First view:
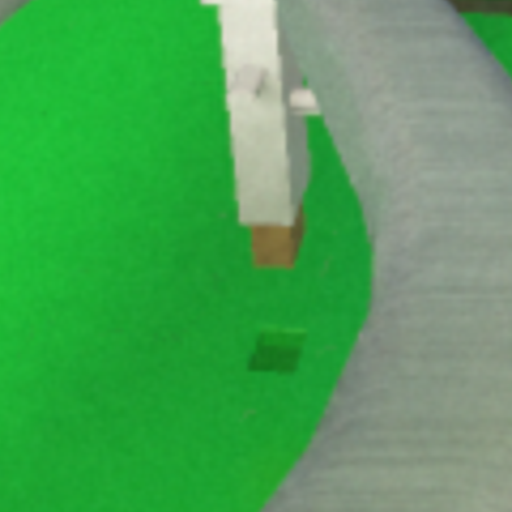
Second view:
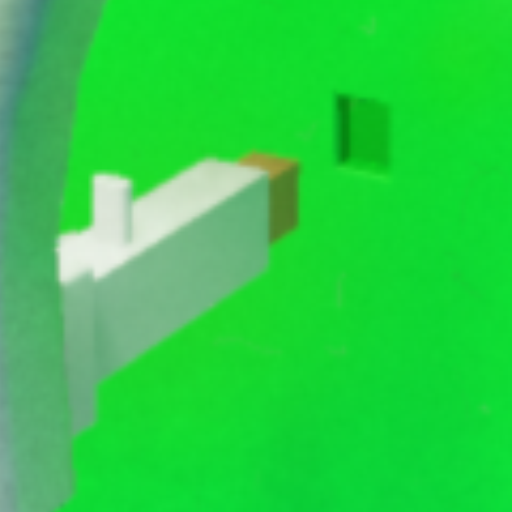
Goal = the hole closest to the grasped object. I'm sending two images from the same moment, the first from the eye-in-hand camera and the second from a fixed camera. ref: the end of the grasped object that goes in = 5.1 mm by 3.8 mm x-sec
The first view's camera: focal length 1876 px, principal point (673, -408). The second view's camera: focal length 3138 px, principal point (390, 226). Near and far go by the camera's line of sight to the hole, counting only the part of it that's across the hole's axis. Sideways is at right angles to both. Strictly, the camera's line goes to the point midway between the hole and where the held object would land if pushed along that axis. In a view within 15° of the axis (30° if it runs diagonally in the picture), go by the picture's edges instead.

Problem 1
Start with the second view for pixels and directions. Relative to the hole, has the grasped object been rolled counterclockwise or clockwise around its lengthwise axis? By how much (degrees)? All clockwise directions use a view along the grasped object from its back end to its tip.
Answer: 0.0 degrees
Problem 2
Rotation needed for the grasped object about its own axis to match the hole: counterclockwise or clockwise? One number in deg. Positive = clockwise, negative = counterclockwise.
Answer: 0.0
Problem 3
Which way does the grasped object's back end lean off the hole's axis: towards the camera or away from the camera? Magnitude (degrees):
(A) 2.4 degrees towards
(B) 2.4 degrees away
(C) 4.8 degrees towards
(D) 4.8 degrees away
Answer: C
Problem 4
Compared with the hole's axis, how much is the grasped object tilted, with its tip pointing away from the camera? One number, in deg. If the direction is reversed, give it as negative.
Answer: 4.8
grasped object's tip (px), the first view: (280, 250)
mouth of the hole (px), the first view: (276, 349)
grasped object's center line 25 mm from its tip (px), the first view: (260, 29)
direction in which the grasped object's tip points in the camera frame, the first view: [0.00, 0.94, 0.34]
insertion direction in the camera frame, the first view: [-0.07, 0.95, 0.30]
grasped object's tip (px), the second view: (277, 188)
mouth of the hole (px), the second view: (362, 137)
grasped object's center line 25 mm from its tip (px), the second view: (98, 302)
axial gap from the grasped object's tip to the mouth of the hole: 0.0116 m
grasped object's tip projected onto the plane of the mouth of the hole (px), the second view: (358, 136)
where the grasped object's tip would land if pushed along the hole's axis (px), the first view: (279, 349)
